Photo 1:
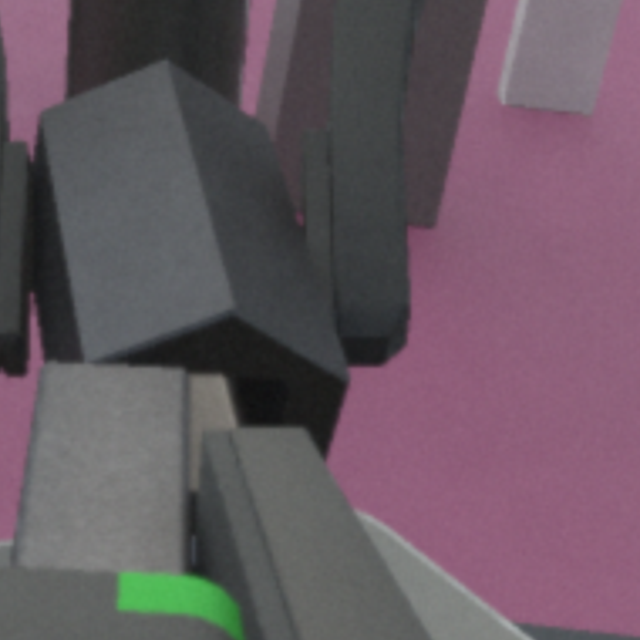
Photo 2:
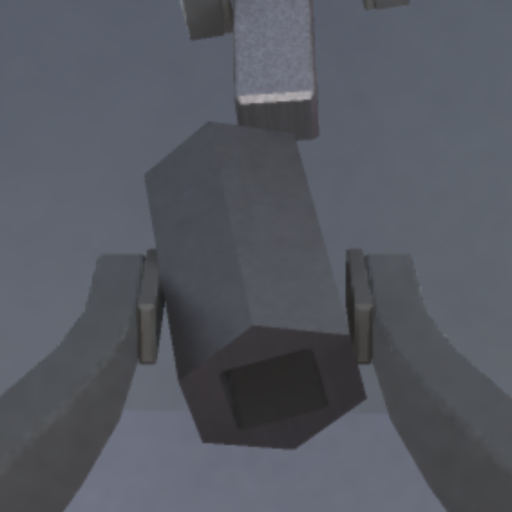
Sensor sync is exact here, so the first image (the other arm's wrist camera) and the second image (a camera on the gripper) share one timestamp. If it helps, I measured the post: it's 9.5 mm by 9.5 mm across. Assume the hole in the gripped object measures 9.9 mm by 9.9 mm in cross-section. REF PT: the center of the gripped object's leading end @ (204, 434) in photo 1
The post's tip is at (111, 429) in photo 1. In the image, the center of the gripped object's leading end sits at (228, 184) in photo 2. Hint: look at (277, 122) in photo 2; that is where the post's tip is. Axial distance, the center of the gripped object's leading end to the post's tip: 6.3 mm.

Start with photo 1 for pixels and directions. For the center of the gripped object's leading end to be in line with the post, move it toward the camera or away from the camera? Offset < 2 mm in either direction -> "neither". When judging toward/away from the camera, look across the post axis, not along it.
toward

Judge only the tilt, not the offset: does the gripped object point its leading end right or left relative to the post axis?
right

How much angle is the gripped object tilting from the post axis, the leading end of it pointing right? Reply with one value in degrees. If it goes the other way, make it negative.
+9

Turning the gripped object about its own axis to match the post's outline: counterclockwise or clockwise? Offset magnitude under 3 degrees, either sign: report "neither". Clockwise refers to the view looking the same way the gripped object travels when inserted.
clockwise

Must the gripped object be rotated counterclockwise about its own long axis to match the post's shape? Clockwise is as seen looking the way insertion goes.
no

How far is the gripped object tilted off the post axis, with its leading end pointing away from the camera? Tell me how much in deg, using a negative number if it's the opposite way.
+15
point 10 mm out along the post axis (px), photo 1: (116, 367)
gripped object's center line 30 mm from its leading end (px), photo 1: (146, 190)
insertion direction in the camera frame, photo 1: [-0.12, 0.43, -0.89]
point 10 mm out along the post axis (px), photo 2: (280, 193)
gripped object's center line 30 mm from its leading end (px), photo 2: (271, 374)
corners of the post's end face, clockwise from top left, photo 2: (240, 104), (310, 99), (314, 139), (246, 144)
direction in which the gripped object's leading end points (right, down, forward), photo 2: [-0.16, -0.67, 0.72]
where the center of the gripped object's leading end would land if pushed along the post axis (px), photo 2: (227, 140)
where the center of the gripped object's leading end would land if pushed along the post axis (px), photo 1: (205, 475)

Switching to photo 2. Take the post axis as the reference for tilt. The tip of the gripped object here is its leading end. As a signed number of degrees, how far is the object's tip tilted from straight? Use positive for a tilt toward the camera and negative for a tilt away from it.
-15°

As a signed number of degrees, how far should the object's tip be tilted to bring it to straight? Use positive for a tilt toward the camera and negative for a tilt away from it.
+15°
